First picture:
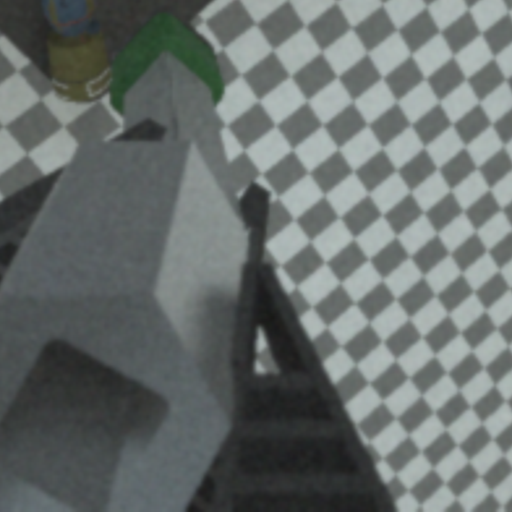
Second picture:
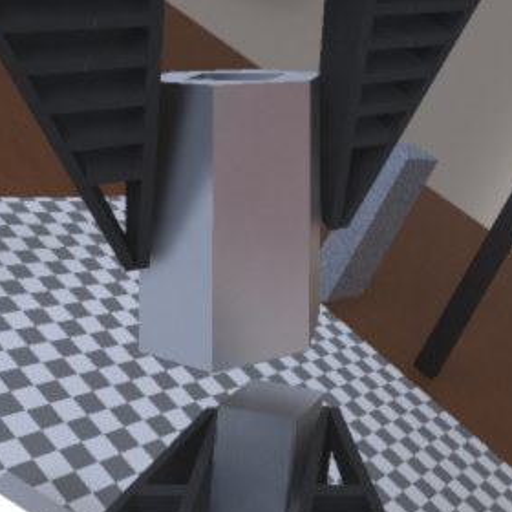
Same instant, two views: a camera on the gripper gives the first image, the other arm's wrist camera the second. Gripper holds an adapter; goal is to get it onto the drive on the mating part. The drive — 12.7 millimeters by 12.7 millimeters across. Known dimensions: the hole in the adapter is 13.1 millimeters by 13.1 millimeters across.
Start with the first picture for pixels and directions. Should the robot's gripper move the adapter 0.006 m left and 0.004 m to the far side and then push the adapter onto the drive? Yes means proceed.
No. That move goes the wrong way. Tilt the adapter's back end 8 degrees right and 3 degrees to the near side, pivoting on its leading end. Roll it 13 degrees clockwise, as seen from its back end. Move the adapter 0.006 m right and 0.004 m to the far side. Then guide it straight on.
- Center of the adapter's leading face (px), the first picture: (136, 237)
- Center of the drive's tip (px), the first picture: (182, 233)
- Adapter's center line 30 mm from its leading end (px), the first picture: (95, 369)
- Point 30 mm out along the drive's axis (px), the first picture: (193, 336)
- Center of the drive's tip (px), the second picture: (273, 397)
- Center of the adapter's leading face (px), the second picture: (234, 332)
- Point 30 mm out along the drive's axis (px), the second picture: (295, 200)
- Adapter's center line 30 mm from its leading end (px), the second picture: (235, 140)
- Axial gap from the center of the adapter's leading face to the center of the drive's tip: 0.009 m
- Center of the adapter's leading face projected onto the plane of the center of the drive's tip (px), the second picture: (227, 394)
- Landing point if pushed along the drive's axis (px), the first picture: (136, 211)
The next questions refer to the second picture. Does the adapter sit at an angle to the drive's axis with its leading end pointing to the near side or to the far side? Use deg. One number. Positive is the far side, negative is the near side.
6
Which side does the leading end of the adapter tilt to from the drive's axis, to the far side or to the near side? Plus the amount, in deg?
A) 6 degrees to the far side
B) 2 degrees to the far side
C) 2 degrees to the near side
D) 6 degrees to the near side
A
